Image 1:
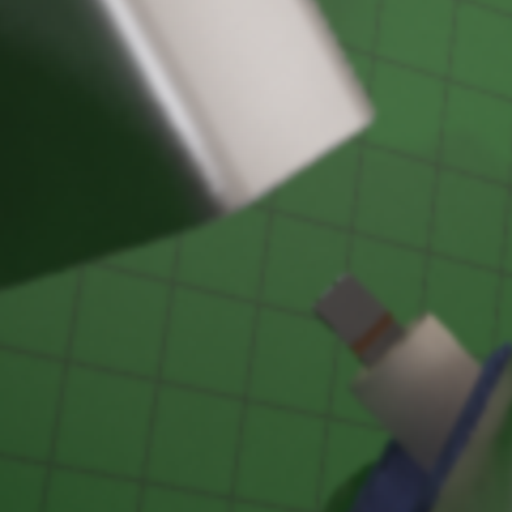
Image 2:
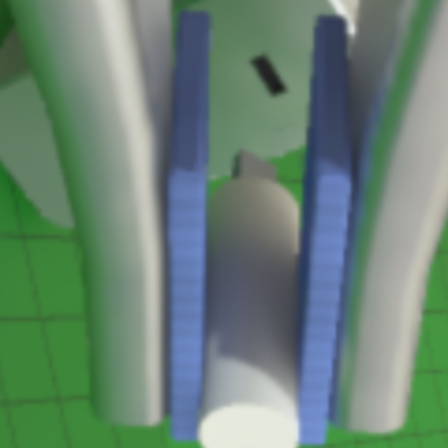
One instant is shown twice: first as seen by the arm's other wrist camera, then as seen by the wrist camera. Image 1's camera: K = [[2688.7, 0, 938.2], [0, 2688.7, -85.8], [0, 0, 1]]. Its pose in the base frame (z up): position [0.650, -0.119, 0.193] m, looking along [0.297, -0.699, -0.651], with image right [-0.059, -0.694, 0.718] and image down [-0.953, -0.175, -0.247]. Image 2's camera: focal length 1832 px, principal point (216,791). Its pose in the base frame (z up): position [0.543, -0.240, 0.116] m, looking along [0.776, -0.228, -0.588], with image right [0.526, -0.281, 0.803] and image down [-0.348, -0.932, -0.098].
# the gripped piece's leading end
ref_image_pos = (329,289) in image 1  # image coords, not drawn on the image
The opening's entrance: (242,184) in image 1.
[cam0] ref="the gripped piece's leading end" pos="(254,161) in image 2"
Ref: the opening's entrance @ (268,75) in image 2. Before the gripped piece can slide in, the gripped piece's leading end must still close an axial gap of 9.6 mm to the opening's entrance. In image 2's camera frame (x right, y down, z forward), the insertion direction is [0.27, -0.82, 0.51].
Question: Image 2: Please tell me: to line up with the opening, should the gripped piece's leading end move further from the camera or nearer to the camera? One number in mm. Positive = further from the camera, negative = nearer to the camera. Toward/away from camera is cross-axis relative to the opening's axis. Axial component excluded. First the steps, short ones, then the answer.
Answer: Image 2: tip at (254,161), opening at (268,75)
Image 1: tip at (329,289), opening at (242,184)
Let g be the gap along the axis, d the offset away from image 2's camera, and s the offset to the right in image 2
s ≈ 1.7 mm
In image 2 it looks 6.7 mm out along the axis: 0.63 g + 0.78 d - 0.01 s = 6.7
In image 1 it looks 9.4 mm out along the axis: 0.99 g - 0.12 d + 0.01 s = 9.4
Solving: g = 9.6 mm, d = 0.9 mm
Final answer: -0.9

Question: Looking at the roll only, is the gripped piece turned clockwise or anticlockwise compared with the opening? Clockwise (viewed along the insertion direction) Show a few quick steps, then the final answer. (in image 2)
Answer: Across its tip, its midline runs from (236,152) to (271,170)
Matched to the opening, that would run from (243,147) to (265,175)
So it's rolled about 24° anticlockwise
Final answer: anticlockwise

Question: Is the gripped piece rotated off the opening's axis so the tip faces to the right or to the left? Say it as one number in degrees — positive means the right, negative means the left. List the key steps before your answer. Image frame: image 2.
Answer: Tip at (254,161)
30 mm back along its center line: (248,431)
If it were straight, that would be at (151,411)
The difference has a component of 96.9 px to the right
At about 13.06 px/mm, that's 96.9 / 13.06 = 7.4 mm
Its back end leans asin(7.4 / 30) = 14° that way, so its tip points to the left
Final answer: -14

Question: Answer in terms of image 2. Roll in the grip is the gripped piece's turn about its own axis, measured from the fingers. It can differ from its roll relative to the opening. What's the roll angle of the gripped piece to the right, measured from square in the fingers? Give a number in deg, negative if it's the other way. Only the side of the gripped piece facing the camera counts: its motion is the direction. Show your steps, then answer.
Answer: Across its tip, its midline runs from (236,152) to (271,170)
Square in the fingers, that would run from (233,160) to (275,162)
So it's rolled about 31° to the right
Final answer: 31

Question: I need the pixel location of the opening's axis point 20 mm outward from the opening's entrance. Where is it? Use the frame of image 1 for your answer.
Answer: (378,429)

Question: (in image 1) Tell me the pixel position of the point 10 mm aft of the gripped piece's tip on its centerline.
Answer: (426,390)

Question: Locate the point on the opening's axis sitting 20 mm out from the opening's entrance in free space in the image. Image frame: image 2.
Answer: (205,226)

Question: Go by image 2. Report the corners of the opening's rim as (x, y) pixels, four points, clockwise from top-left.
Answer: (248,59), (265,53), (289,91), (272,97)

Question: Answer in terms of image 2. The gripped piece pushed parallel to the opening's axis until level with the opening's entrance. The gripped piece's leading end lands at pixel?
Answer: (283,91)

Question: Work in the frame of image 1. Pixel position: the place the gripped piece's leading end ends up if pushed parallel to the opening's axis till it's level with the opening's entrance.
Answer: (264,171)

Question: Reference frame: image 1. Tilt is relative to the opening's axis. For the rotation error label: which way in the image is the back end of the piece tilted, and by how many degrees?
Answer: Right, 14°

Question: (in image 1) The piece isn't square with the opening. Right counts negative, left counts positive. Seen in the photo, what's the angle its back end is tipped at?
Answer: -14°
